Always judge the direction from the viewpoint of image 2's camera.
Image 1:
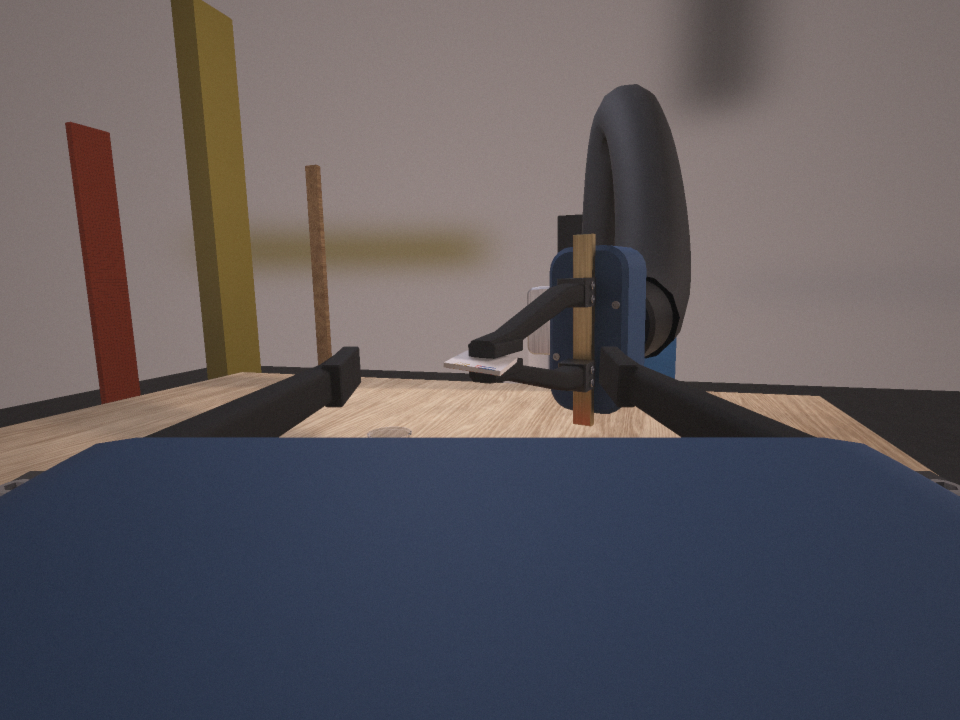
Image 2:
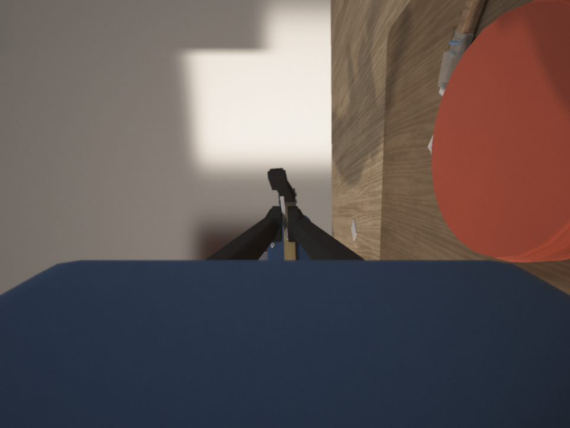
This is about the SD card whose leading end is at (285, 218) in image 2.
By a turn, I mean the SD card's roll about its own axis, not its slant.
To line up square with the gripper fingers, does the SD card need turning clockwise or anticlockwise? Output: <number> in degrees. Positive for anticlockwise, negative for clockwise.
-7

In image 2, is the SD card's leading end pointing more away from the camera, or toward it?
Away
